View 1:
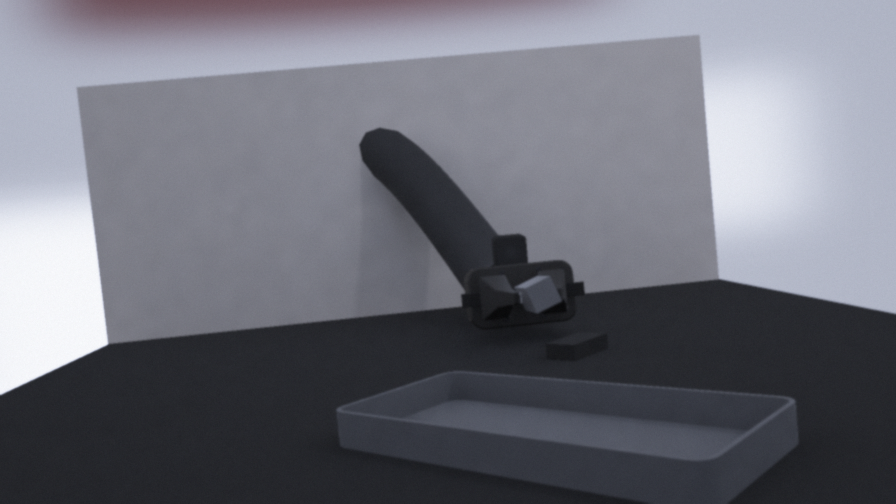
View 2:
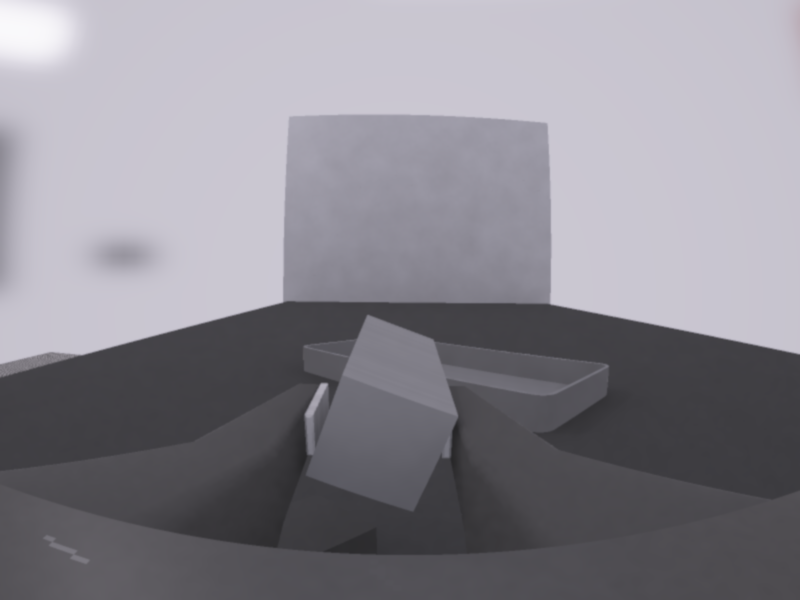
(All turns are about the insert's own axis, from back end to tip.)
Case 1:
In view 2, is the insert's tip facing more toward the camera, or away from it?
away
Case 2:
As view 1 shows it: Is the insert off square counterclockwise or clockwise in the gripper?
counterclockwise
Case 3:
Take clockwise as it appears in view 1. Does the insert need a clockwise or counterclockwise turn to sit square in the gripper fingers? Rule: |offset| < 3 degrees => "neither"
clockwise
